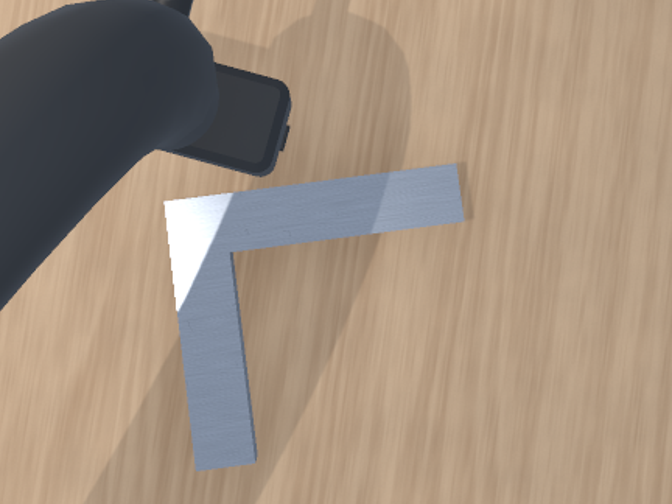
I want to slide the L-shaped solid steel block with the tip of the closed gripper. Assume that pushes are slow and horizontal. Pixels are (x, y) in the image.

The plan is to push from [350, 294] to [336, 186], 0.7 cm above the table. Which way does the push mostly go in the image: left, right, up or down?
up

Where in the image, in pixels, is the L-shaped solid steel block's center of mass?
[273, 272]

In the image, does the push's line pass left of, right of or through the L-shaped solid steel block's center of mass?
Right of it

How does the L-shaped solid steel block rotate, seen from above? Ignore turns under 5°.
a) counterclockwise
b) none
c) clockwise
a
